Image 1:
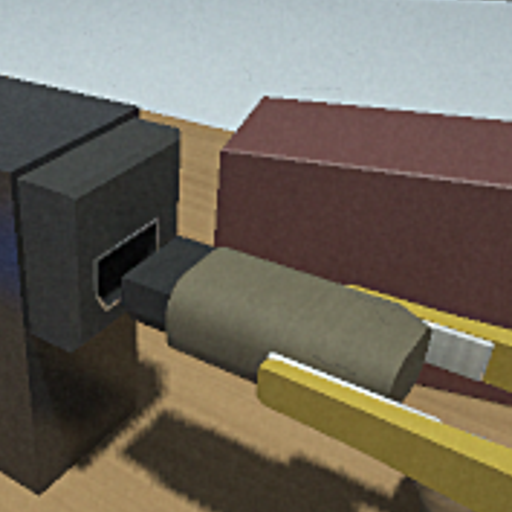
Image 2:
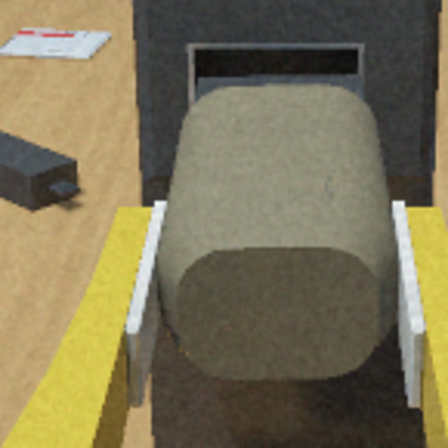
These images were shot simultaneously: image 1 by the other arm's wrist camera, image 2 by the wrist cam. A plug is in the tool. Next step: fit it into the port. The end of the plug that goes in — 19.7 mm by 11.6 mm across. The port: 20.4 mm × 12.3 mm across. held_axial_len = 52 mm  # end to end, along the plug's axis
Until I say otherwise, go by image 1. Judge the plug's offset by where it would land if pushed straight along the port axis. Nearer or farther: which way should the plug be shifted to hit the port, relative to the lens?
Nearer

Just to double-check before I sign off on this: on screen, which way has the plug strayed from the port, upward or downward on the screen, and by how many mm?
Downward, 0.8 mm
